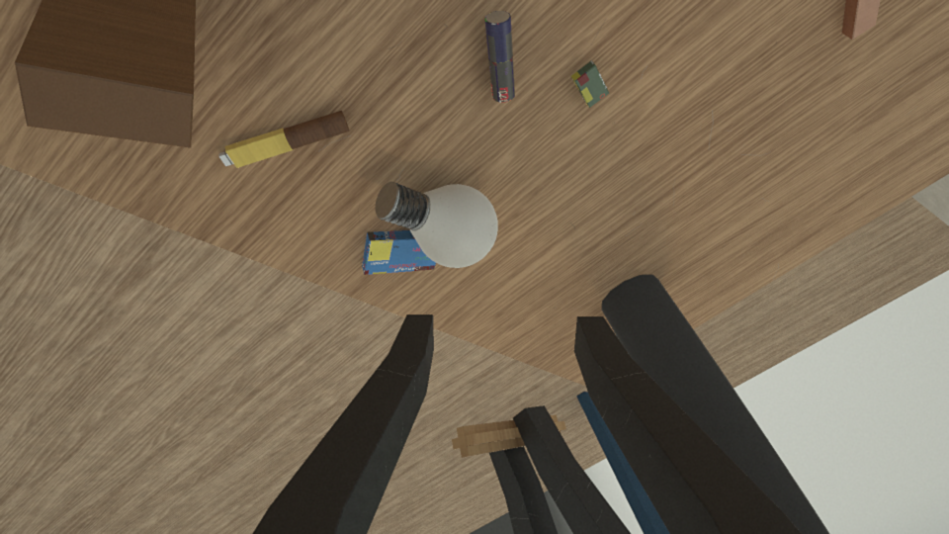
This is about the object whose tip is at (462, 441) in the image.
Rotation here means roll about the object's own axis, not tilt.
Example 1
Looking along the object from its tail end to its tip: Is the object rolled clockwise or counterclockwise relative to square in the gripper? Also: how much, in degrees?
counterclockwise, 17.1 deg

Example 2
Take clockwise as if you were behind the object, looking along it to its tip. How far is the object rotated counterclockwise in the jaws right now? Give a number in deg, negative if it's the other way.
+17.1

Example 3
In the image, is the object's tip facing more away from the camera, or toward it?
toward

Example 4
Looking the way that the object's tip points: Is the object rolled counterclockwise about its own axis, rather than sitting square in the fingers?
yes

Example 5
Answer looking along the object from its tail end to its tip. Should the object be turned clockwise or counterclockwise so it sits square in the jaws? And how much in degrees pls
clockwise, 17.1 deg
